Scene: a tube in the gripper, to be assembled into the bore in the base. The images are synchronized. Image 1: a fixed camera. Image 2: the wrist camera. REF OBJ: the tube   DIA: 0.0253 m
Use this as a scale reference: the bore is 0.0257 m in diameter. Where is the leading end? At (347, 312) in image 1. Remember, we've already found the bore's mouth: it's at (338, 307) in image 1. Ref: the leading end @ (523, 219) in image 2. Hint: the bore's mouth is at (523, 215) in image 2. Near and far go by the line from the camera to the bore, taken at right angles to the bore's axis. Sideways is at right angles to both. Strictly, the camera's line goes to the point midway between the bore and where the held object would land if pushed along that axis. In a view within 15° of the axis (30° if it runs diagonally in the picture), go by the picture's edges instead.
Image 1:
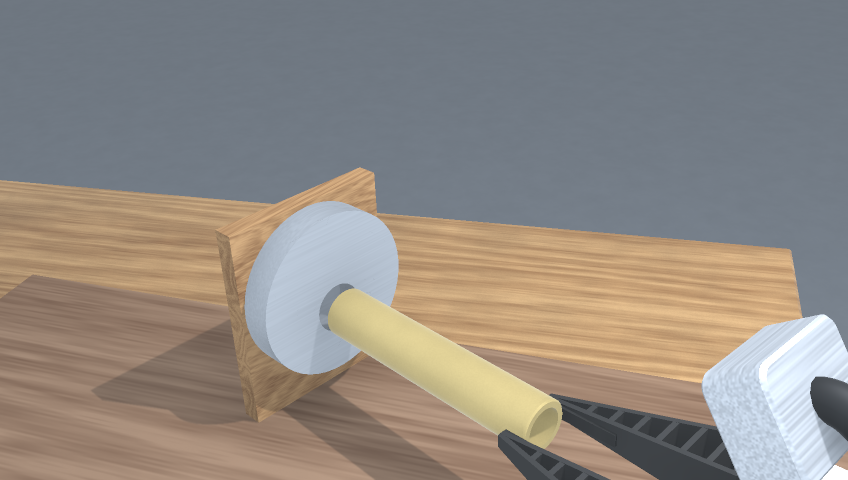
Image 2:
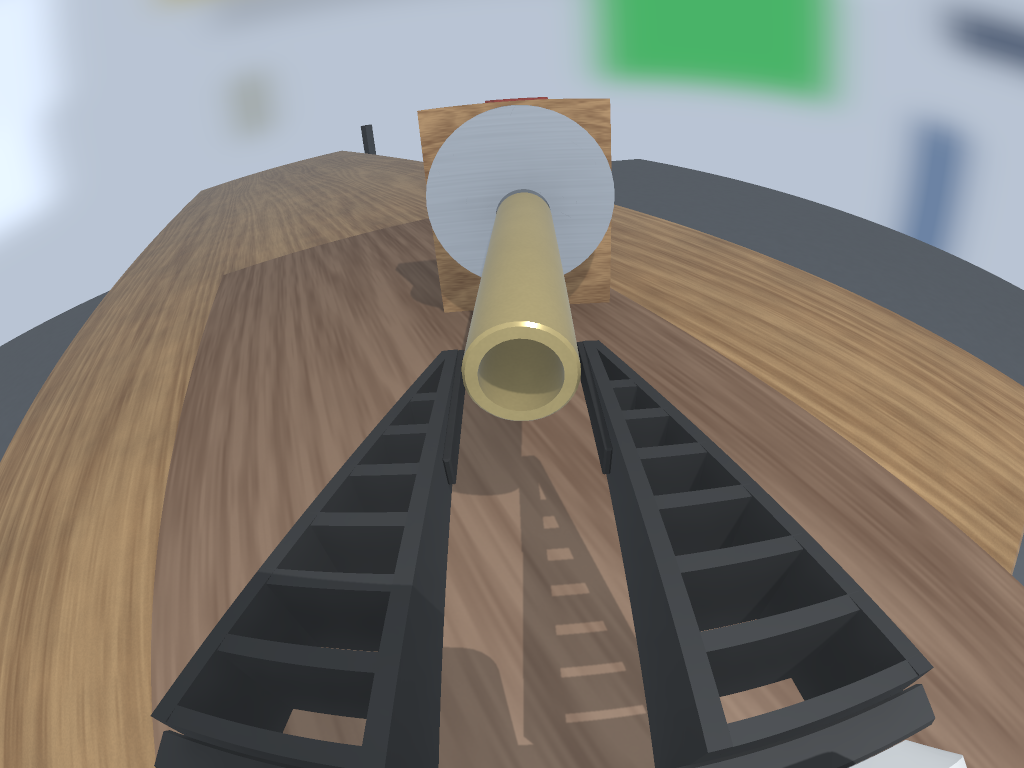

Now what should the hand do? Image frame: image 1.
It's lined up and straight, so guide it straight in.
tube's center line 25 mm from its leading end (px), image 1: (380, 331)
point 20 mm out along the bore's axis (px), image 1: (365, 321)
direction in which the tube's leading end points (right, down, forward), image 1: [-0.69, -0.33, 0.65]
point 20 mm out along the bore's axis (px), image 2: (524, 227)
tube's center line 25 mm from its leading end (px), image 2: (523, 235)
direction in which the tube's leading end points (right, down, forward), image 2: [0.03, -0.57, 0.82]
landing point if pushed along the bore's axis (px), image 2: (523, 215)
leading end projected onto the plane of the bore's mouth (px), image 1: (338, 307)
